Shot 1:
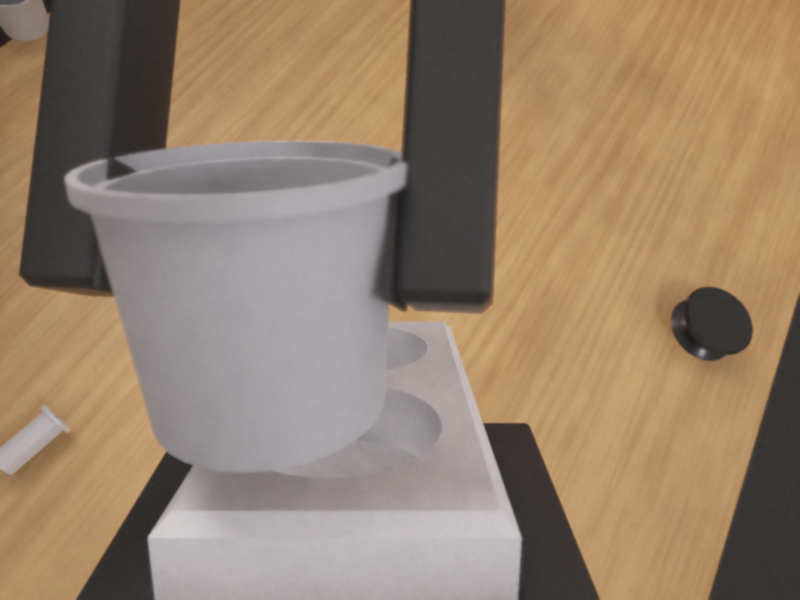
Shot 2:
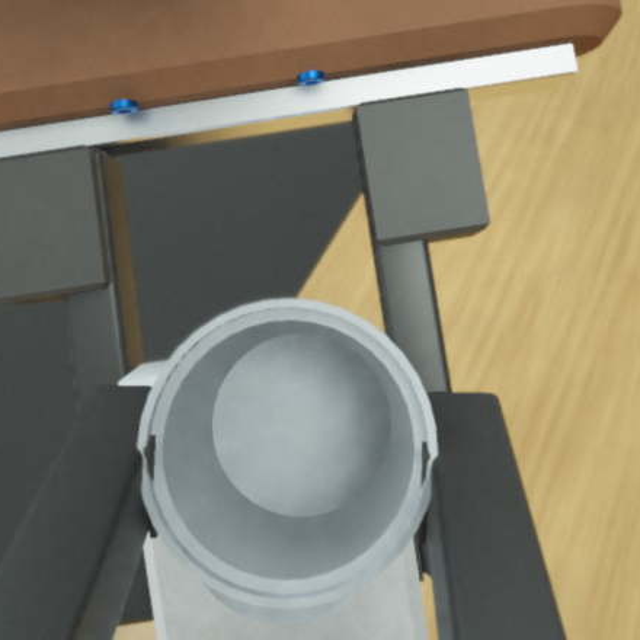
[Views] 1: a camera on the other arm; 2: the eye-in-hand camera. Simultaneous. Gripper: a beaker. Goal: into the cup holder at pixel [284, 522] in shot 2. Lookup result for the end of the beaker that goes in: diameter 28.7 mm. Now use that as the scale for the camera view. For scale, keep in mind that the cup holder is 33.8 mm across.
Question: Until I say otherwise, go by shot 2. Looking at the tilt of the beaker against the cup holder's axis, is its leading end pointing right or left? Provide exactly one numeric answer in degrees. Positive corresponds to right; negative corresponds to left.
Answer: 2
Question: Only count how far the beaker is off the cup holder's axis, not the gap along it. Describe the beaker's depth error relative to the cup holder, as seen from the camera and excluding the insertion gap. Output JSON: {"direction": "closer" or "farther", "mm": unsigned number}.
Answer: {"direction": "closer", "mm": 20}
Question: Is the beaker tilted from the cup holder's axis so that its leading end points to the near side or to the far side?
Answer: Far side
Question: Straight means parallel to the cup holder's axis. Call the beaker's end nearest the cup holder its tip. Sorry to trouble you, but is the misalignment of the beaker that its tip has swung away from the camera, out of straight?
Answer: Yes
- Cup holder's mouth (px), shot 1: (337, 422)
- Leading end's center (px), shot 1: (271, 398)
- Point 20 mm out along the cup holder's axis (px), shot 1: (335, 303)
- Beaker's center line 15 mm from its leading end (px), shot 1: (259, 288)
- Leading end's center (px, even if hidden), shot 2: (302, 422)
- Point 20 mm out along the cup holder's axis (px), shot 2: (273, 574)
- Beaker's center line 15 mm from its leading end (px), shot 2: (295, 434)
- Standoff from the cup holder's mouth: 12 mm
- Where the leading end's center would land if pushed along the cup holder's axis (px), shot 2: (306, 403)
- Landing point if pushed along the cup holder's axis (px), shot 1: (276, 485)
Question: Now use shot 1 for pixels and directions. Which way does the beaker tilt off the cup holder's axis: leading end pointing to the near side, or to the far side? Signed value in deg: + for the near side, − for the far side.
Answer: -8
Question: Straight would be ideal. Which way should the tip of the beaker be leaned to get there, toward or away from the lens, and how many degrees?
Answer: Toward the lens, 8°
